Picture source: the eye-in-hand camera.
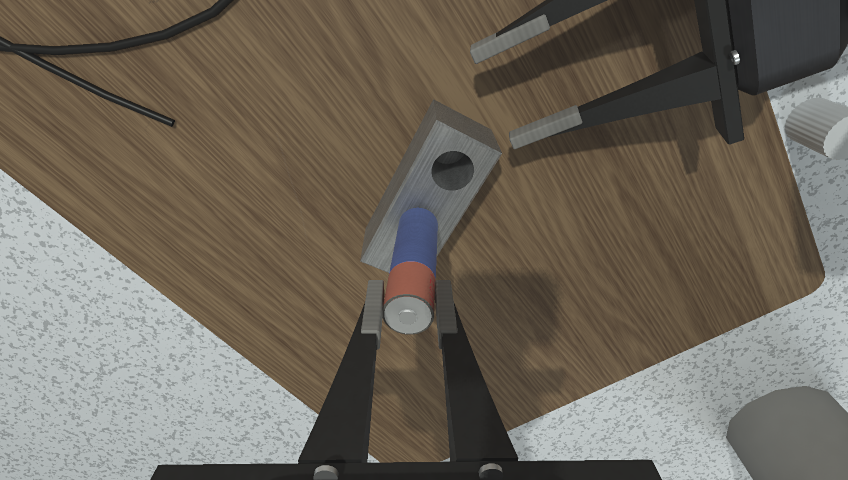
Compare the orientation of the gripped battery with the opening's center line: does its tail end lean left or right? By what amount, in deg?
4° left
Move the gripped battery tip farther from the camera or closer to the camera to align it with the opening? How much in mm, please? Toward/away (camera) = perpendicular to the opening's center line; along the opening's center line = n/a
24.7 mm closer
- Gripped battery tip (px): (418, 224)
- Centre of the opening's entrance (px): (452, 171)
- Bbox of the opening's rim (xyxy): [431, 151, 473, 190]
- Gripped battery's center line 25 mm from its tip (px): (415, 253)
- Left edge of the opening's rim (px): (431, 173)
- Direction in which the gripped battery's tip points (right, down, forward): [0.05, -0.52, 0.86]
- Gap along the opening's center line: 0.7 mm
